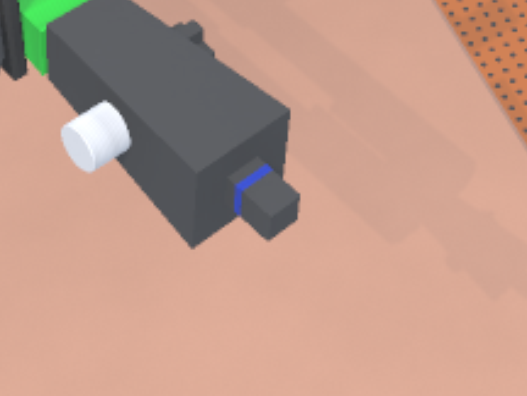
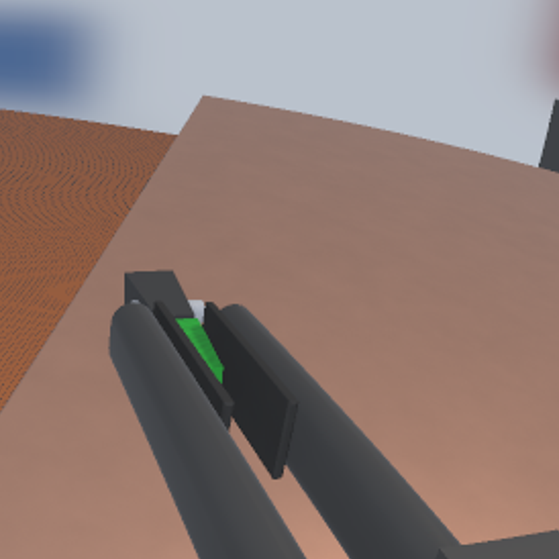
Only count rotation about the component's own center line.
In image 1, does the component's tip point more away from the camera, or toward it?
Toward

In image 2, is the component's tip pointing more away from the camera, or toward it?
Away

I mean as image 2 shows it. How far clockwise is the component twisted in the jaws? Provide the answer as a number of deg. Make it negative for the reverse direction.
-4
